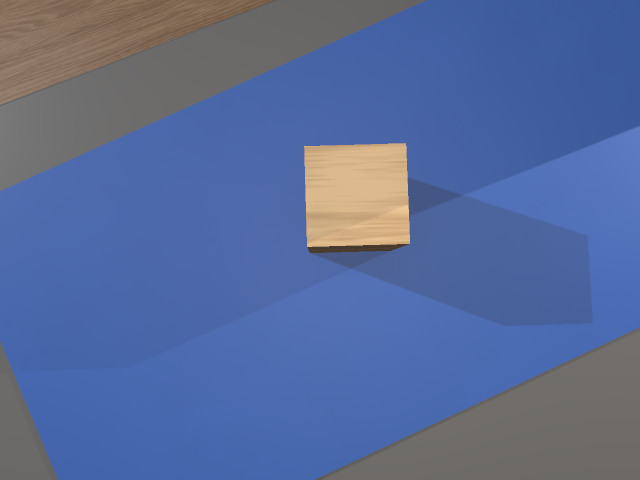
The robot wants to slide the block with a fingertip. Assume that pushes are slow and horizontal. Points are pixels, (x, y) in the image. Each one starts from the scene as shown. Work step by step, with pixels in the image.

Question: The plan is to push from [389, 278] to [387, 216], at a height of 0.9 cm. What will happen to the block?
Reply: Center of mass: [352, 204]
Looking along the push, its line passes 2.3 cm right of the center of mass.
Pushing on the right turns it counterclockwise.
Answer: It slides, and turns counterclockwise by about 35° (seen from above).

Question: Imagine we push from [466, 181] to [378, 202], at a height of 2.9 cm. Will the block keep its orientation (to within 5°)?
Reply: Center of mass: [352, 204]
Looking along the push, its line passes 0.2 cm left of the center of mass.
That leaves almost no lever to turn it.
Answer: Yes.
